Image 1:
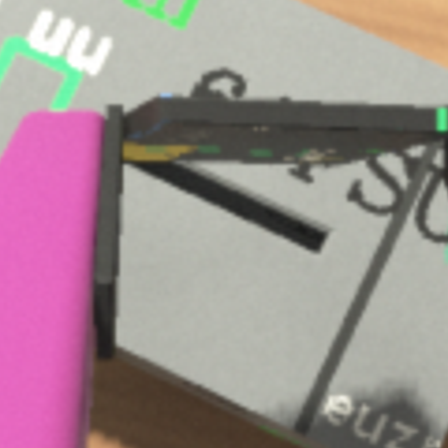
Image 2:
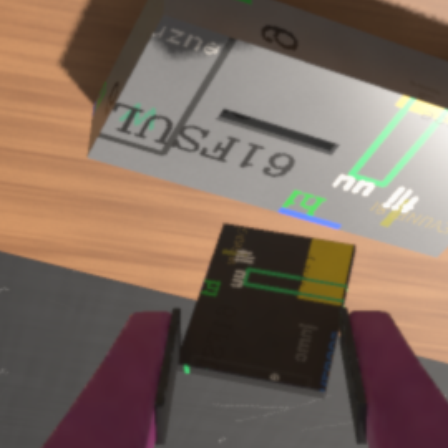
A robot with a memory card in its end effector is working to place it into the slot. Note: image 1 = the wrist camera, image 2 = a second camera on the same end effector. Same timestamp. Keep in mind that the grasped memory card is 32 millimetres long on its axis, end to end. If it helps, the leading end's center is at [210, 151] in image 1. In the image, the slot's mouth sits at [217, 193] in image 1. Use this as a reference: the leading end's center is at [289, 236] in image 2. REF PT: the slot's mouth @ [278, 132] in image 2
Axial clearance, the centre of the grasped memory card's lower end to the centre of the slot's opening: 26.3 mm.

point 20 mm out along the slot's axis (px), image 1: [222, 154]
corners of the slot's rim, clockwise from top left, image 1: [118, 134], [329, 232], [319, 254], [108, 154]
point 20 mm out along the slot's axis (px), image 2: [281, 212]
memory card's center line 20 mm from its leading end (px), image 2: [265, 322]
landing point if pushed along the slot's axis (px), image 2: [284, 128]
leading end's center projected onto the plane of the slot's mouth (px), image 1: [205, 202]
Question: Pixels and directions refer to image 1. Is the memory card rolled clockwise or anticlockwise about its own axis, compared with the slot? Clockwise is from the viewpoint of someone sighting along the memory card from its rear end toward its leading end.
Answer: anticlockwise
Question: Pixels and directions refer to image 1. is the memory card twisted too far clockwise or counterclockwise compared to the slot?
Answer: counterclockwise
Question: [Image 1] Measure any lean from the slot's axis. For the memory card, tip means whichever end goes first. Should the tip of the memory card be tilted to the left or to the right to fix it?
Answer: The tip should be tilted to the right.
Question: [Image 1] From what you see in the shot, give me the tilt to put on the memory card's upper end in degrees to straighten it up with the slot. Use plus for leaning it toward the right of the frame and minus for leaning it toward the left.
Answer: -13°
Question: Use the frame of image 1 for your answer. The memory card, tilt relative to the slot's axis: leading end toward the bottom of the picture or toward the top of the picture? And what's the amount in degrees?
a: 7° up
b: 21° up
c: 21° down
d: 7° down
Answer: a
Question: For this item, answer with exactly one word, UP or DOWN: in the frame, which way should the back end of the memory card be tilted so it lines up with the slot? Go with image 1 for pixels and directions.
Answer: UP
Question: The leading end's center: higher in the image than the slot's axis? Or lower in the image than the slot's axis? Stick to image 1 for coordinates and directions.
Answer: lower
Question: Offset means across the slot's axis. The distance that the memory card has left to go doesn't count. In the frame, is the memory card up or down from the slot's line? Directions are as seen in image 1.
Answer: It's down from the line in the frame.
